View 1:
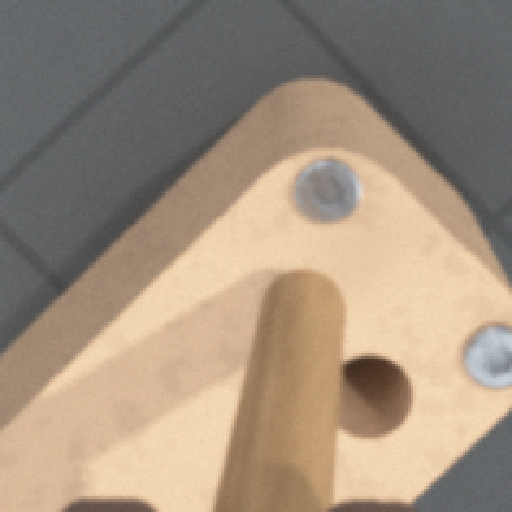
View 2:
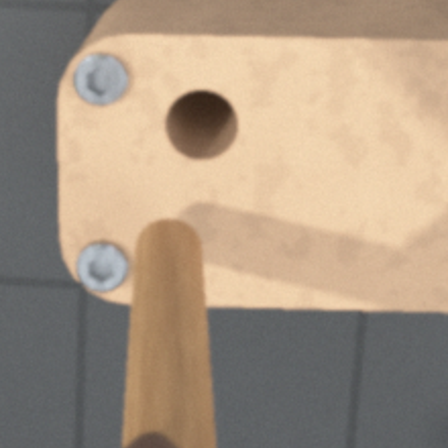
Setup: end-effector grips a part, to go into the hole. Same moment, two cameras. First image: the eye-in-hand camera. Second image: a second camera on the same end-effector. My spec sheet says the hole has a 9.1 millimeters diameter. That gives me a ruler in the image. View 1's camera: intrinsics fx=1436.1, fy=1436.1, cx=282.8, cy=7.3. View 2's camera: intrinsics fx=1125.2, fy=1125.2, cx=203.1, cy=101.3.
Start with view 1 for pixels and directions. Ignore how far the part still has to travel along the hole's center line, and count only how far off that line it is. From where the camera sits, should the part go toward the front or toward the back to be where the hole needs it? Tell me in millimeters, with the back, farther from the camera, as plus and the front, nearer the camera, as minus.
+13 mm
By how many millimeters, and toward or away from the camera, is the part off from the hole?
13 mm toward the camera.
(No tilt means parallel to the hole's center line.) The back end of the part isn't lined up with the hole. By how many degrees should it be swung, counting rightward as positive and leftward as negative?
+5°
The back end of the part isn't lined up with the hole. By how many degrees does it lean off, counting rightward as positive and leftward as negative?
-5°
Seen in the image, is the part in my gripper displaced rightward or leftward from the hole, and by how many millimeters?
Leftward, 5 mm
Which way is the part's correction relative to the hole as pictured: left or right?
Right
